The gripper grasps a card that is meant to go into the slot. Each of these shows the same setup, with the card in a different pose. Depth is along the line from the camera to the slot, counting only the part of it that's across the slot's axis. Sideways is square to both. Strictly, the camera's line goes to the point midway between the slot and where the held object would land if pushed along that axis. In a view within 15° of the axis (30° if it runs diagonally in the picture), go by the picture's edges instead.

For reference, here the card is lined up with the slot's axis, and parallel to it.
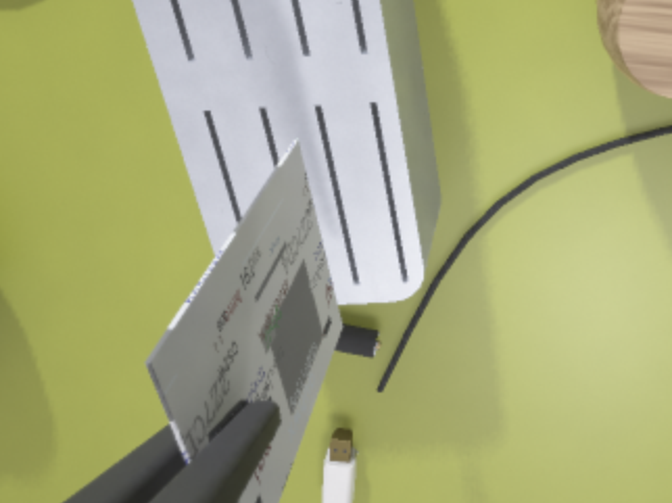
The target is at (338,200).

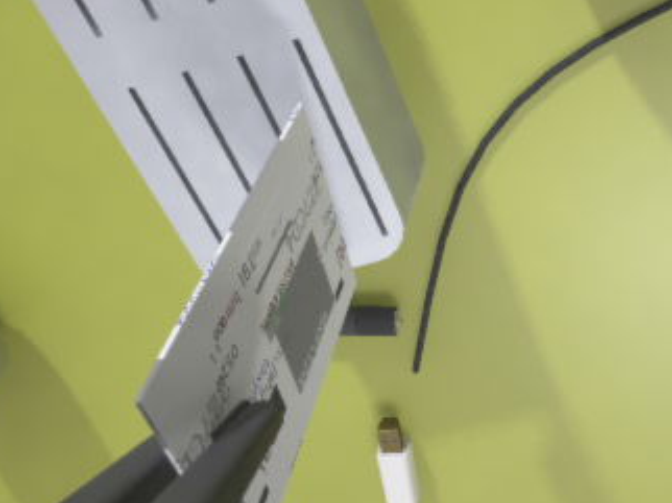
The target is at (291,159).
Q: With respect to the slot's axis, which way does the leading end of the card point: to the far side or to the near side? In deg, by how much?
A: 10 deg to the near side
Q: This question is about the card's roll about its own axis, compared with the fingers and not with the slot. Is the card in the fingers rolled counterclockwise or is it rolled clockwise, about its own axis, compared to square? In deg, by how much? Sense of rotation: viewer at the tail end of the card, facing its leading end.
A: 0 deg
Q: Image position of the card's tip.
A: (330,200)

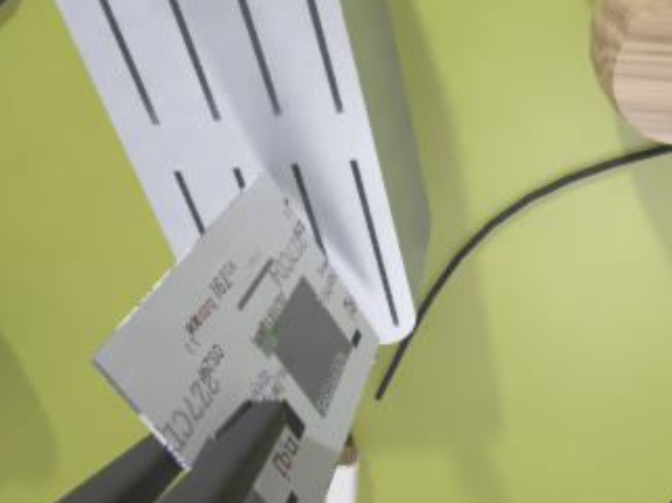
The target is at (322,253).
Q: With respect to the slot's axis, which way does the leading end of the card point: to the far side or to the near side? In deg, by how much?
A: 11 deg to the far side
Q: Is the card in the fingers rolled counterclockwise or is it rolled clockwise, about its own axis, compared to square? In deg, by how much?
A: 22 deg counterclockwise
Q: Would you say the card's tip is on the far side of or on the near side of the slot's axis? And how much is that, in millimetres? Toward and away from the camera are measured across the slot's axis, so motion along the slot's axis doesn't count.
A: 3.1 mm to the near side
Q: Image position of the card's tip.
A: (324,258)

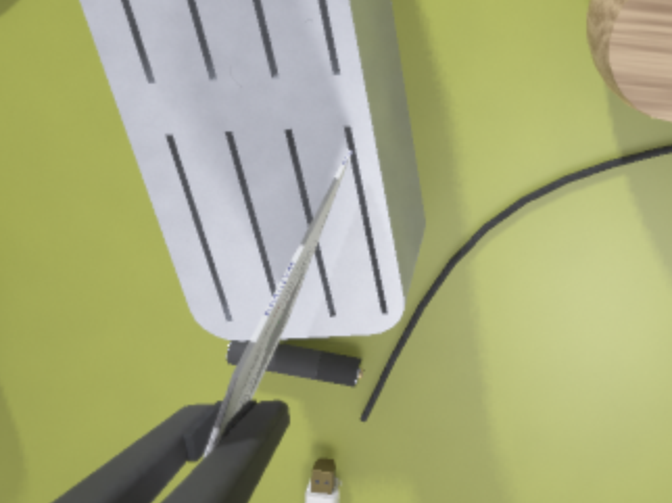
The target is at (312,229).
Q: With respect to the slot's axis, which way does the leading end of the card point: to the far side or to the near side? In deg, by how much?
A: 0 deg
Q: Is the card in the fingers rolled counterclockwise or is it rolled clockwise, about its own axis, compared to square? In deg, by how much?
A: 29 deg clockwise
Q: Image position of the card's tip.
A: (317,240)

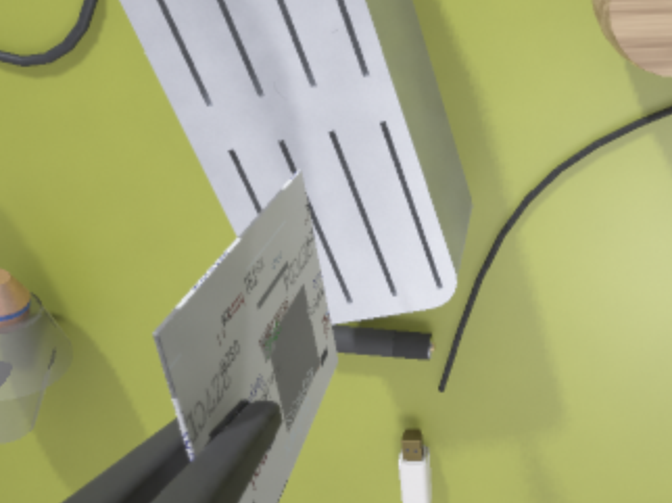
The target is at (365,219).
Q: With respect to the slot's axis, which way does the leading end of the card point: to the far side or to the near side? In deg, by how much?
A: 10 deg to the far side
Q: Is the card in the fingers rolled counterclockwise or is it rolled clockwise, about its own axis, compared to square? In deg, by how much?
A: 0 deg
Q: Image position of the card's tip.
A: (319,270)

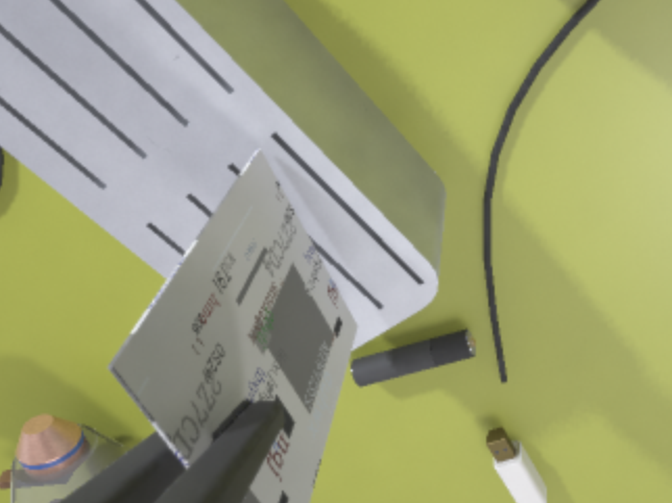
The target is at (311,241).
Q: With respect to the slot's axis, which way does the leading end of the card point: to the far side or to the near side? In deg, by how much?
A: 5 deg to the far side
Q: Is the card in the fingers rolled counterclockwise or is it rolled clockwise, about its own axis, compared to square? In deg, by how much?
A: 15 deg counterclockwise
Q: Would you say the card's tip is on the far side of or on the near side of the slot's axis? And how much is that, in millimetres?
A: 2.5 mm to the near side
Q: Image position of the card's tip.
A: (311,243)

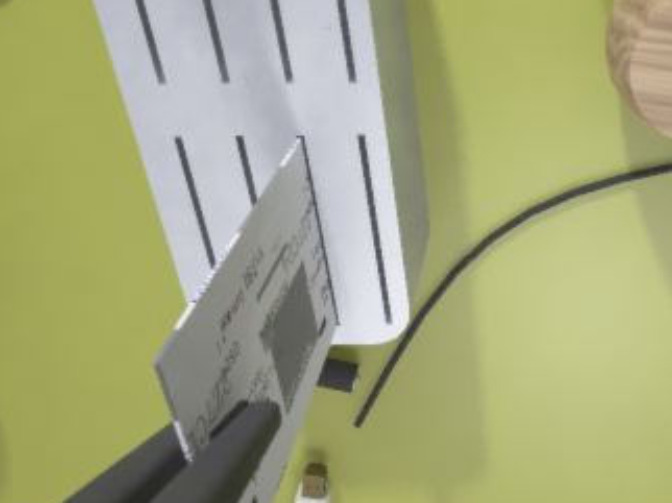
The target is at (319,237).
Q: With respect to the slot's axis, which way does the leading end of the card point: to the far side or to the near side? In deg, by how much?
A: 0 deg
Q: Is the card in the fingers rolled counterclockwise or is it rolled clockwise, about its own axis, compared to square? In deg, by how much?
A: 2 deg clockwise
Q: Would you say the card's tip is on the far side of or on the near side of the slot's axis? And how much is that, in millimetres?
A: 0.1 mm to the far side
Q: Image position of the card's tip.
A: (318,239)

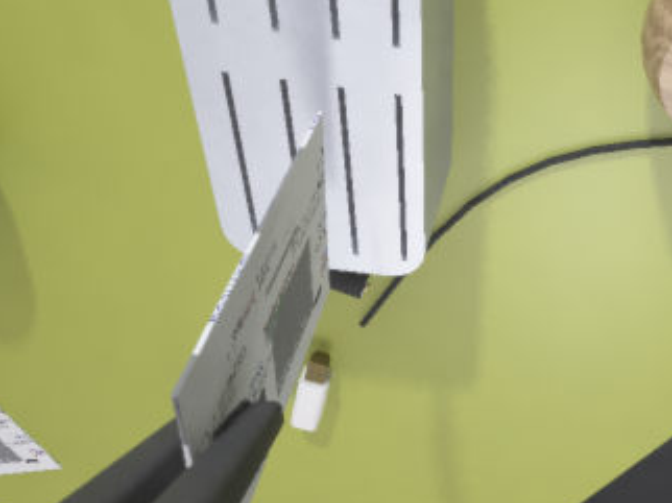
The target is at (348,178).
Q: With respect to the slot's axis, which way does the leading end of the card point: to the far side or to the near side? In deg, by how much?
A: 3 deg to the far side
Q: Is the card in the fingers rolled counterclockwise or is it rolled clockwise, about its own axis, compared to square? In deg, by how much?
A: 11 deg clockwise
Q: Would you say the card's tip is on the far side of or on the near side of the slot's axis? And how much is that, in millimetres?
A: 5.2 mm to the near side
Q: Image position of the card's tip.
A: (324,208)
